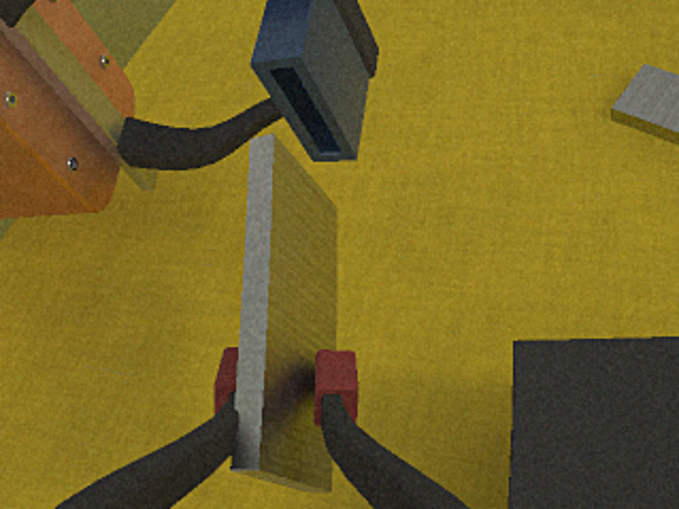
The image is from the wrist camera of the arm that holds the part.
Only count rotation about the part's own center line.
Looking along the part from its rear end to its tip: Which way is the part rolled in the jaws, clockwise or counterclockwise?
Counterclockwise
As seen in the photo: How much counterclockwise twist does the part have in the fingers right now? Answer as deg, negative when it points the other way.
24
